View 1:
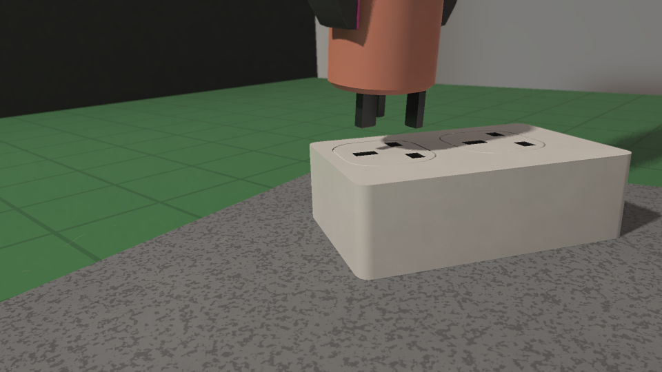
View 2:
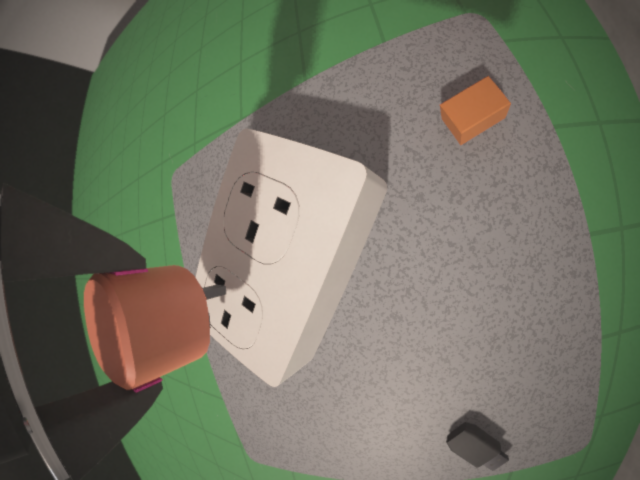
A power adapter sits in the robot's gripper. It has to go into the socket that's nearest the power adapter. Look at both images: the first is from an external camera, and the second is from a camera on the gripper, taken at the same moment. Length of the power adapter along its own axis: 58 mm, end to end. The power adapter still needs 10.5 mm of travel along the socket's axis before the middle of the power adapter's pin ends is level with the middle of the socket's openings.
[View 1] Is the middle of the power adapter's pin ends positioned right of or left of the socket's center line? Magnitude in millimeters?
1.7 mm left
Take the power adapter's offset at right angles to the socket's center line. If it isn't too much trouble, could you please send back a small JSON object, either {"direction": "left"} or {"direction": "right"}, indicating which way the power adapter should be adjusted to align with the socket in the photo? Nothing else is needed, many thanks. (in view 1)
{"direction": "right"}
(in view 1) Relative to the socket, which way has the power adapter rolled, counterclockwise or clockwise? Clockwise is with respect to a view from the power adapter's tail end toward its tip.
counterclockwise
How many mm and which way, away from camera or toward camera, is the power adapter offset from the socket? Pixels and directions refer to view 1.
5.5 mm away from the camera.
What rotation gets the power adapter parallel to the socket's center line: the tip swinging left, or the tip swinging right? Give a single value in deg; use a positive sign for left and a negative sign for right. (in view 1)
-4.2
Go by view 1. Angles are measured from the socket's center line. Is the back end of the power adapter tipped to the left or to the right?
right
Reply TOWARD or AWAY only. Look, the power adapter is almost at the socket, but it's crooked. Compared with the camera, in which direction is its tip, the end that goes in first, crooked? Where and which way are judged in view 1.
AWAY
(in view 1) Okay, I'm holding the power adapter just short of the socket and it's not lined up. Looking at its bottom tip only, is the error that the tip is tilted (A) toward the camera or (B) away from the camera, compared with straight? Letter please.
B
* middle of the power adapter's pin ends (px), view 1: (378, 124)
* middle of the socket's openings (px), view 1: (382, 151)
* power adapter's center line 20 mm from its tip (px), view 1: (381, 75)
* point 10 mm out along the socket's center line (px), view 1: (382, 127)
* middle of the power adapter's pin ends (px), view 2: (206, 305)
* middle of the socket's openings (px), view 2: (228, 308)
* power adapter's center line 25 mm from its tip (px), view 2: (168, 316)
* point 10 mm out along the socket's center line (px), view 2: (214, 312)
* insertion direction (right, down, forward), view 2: [0.45, -0.01, 0.89]
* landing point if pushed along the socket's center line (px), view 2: (221, 301)
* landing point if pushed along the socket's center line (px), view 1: (378, 148)
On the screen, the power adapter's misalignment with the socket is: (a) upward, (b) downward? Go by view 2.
(a) upward
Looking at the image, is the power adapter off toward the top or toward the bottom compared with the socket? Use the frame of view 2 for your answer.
It's off toward the top of the image.
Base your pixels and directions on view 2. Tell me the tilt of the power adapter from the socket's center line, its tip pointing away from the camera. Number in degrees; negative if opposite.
5.3
